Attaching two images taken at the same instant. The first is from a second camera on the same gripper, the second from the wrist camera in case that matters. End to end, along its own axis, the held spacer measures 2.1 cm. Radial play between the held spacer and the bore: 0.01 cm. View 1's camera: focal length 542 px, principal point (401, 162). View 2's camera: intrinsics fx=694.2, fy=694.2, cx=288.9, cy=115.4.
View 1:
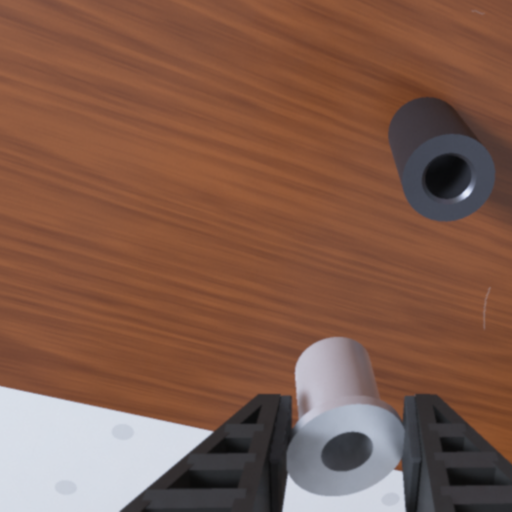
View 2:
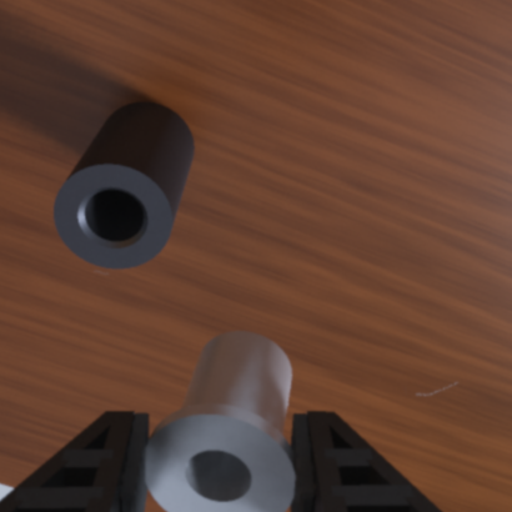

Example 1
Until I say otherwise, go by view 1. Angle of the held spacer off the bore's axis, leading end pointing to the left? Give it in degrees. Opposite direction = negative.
6
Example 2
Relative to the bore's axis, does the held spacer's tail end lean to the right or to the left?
right
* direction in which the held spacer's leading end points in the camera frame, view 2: [0.11, -0.34, 0.93]
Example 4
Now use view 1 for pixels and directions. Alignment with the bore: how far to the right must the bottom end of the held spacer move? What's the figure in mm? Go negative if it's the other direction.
41.3
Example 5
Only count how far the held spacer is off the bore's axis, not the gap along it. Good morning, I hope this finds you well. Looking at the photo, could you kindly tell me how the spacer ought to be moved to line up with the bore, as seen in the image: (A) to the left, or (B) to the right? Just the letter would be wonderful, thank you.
B
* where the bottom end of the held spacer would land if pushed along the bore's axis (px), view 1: (332, 215)
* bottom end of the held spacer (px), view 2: (244, 370)
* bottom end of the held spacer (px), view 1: (333, 367)
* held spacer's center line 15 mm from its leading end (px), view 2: (227, 440)
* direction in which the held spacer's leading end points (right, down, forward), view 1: [-0.23, -0.36, 0.90]
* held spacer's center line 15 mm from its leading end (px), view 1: (342, 423)
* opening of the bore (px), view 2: (113, 218)
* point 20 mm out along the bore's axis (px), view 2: (94, 258)
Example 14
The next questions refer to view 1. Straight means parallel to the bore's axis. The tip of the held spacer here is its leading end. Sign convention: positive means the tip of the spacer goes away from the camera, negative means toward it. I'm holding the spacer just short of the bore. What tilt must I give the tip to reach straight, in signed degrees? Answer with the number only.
2
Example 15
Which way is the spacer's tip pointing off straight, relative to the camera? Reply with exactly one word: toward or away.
toward
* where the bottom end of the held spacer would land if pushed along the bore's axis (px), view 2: (258, 180)
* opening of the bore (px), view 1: (449, 179)
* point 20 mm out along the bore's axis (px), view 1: (462, 204)
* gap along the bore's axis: 73.4 mm
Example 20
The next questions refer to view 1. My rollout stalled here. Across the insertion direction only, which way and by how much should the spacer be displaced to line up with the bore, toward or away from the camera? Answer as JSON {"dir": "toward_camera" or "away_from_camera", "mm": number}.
{"dir": "toward_camera", "mm": 2.8}
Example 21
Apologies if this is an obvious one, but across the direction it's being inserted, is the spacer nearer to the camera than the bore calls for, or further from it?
further
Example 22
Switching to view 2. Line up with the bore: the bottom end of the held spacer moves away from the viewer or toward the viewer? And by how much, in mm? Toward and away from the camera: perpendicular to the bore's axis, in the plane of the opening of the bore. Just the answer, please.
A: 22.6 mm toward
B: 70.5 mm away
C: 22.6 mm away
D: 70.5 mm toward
C
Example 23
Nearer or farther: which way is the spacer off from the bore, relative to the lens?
Nearer
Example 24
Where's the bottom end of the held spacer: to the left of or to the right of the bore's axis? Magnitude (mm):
34.7 mm right
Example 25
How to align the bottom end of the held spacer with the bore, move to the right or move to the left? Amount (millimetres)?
34.7 mm left
